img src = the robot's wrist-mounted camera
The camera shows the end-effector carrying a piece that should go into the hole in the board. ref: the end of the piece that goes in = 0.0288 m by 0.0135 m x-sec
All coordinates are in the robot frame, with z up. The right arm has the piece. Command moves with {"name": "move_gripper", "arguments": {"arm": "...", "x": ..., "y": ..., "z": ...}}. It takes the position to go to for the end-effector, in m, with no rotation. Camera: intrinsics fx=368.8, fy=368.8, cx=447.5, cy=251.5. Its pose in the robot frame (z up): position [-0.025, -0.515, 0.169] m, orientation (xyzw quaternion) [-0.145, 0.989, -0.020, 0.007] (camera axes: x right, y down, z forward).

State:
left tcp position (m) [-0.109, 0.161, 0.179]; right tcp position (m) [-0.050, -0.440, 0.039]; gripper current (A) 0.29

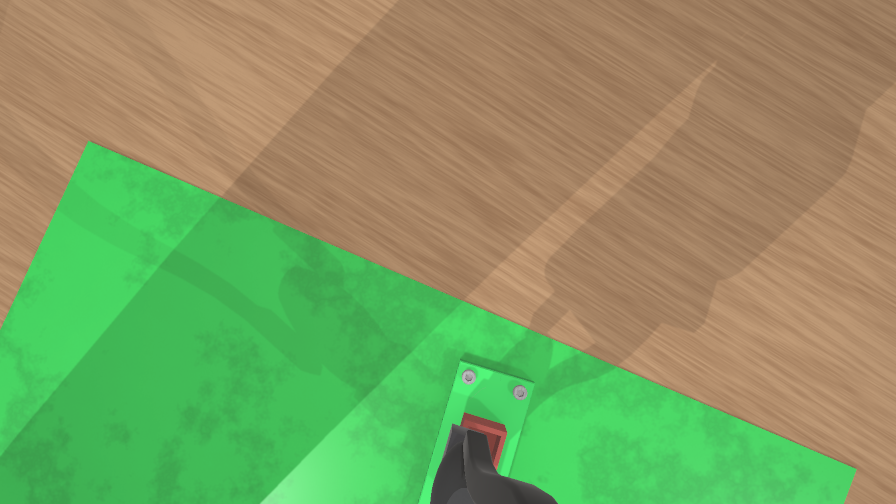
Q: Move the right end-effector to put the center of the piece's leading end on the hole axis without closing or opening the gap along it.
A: {"name": "move_gripper", "arguments": {"arm": "right", "x": -0.057, "y": -0.440, "z": 0.039}}

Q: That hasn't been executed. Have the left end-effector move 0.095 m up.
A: {"name": "move_gripper", "arguments": {"arm": "left", "x": -0.109, "y": 0.161, "z": 0.274}}
